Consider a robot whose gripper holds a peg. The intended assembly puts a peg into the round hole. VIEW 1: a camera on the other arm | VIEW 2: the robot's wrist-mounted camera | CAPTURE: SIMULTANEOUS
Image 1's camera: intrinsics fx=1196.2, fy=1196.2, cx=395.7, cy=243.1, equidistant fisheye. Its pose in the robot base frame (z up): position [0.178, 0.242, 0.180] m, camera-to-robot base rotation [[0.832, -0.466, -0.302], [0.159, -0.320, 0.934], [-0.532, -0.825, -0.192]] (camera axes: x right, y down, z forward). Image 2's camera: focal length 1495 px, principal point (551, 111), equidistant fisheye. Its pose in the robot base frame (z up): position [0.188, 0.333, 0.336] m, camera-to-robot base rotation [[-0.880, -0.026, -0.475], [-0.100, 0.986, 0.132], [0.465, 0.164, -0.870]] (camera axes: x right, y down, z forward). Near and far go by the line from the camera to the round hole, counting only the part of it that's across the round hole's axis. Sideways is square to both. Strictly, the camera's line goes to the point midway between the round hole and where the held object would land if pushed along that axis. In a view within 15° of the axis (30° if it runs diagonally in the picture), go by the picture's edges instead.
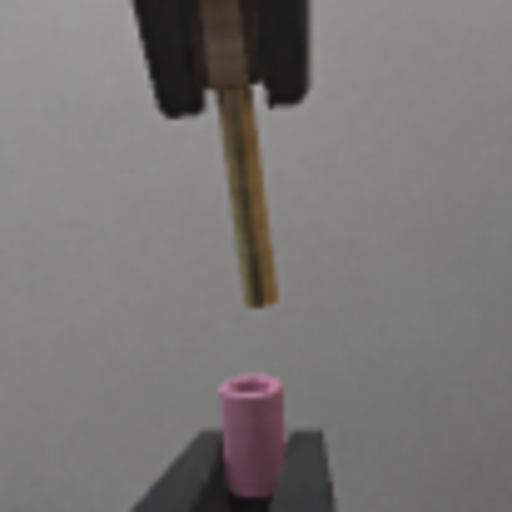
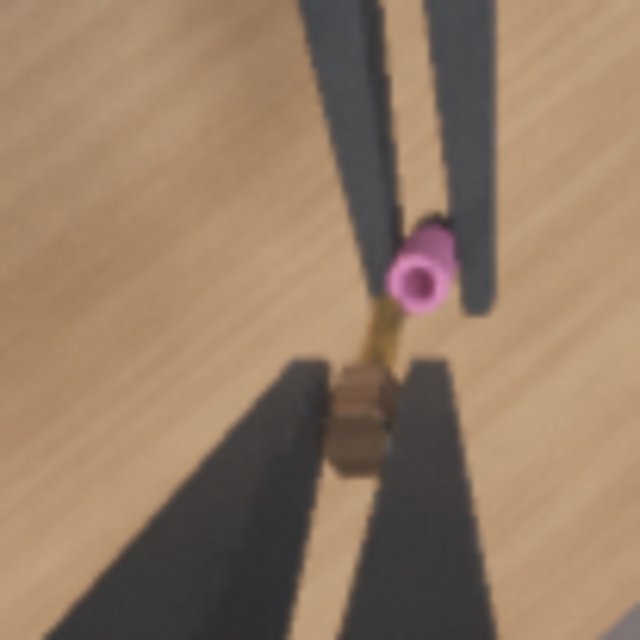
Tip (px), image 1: (261, 302)
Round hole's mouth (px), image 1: (250, 384)
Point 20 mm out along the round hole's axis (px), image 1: (242, 246)
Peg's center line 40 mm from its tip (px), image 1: (224, 9)
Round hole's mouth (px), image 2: (417, 285)
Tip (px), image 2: (388, 310)
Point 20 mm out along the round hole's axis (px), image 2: (397, 333)
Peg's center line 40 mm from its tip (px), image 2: (361, 429)
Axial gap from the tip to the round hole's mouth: 12.2 mm
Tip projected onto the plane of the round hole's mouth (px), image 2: (401, 282)
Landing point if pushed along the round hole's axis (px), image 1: (266, 385)
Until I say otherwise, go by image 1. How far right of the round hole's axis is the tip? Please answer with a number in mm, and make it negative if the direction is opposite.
+2.2
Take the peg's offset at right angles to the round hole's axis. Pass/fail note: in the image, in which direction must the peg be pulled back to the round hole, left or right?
Left
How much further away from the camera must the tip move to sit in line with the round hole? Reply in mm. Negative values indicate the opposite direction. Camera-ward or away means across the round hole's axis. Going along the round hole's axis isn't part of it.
+0.8
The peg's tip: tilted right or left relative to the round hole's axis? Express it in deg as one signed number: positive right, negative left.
+4
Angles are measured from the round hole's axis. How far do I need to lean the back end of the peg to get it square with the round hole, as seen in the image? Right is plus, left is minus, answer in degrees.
4°
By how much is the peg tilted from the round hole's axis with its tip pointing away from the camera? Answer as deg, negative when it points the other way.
-1
